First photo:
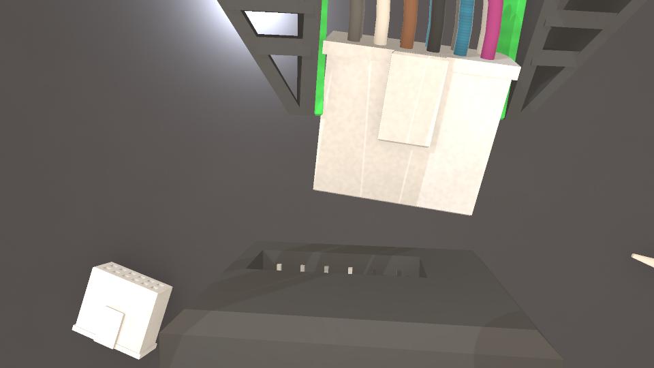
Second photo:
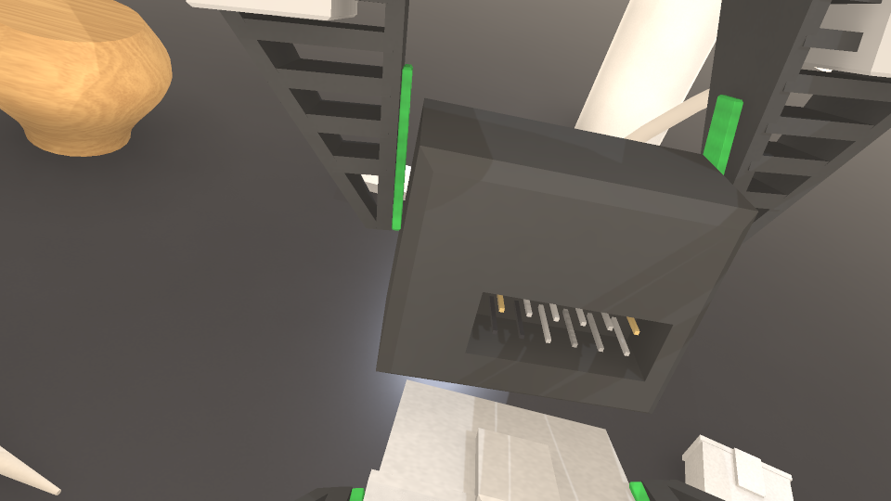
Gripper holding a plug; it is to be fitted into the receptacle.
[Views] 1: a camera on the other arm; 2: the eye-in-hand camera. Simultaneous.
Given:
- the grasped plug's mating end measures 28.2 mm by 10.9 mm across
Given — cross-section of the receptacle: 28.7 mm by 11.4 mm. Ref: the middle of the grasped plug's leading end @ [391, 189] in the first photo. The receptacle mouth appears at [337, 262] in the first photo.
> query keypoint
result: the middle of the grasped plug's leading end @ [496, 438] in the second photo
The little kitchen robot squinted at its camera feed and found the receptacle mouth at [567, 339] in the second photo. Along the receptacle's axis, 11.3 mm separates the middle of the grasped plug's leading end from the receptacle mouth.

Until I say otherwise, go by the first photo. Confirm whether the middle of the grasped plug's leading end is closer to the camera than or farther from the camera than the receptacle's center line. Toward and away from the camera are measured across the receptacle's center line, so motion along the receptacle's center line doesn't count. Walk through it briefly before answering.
The first photo: leading end at [391, 189], receptacle at [337, 262]
The second photo: leading end at [496, 438], receptacle at [567, 339]
Let g be the gap along the axis, d the offset away from the first photo's camera, and s the offset to the right in the first photo
s ≈ 9.2 mm
In the first photo it looks 13.7 mm out along the axis: 0.96 g + 0.29 d - 0.02 s = 13.7
In the second photo it looks -13.2 mm across the axis (right is positive): -0.48 d - 0.88 s = -13.2
Solving: g = 11.3 mm, d = 10.6 mm
Answer: Farther
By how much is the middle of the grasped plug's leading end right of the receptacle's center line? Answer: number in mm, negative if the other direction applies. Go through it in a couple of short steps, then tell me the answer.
Leading end at [391, 189], receptacle at [337, 262]
Gap along the axis ≈ 11.3 mm
Pushed straight in, it lands at [389, 248]
Its miss has a component of 51.3 px right
Scale that way ≈ 5.56 px/mm
Offset = 51.3 / 5.56 = 9.2 mm
Answer: 9.2
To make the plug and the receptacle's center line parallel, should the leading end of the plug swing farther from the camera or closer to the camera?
Closer
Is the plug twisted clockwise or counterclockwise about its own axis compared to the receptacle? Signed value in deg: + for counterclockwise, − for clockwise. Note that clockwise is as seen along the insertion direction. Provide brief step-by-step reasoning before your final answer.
Across its leading end, its midline runs from [317, 177] to [467, 202]
Matched to the receptacle, that would run from [317, 178] to [466, 201]
So it's rolled about 1° clockwise
Answer: -1
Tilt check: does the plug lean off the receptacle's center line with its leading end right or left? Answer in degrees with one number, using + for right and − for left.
-7
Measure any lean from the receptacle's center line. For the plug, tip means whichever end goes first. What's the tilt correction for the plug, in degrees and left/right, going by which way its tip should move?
7° right
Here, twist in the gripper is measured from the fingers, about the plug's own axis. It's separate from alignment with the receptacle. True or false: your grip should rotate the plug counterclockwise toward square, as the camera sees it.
True
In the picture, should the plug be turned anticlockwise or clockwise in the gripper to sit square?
anticlockwise
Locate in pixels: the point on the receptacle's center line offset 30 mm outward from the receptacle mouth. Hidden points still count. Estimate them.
[341, 81]
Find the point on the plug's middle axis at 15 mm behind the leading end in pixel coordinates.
[406, 113]
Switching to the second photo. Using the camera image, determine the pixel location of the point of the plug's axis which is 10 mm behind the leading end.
[498, 477]
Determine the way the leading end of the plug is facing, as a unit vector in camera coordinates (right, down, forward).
[0.06, -0.18, 0.98]
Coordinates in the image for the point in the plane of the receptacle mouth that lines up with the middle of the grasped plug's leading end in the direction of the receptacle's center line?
[490, 382]
